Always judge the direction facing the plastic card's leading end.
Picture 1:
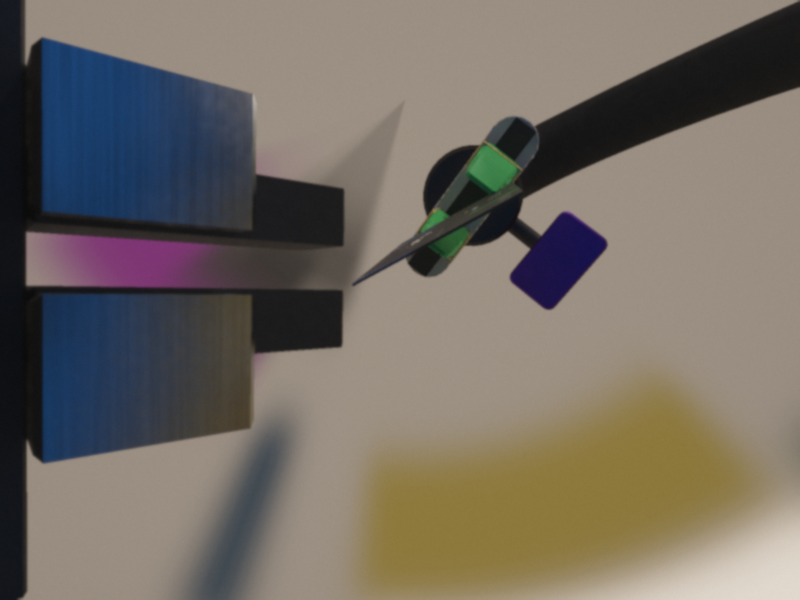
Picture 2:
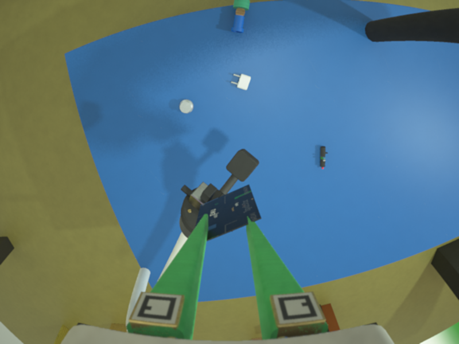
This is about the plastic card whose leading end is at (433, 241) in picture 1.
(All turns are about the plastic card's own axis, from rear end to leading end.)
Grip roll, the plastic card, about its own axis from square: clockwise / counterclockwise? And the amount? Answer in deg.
24° clockwise

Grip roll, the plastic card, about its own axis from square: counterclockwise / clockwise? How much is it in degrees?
24° clockwise
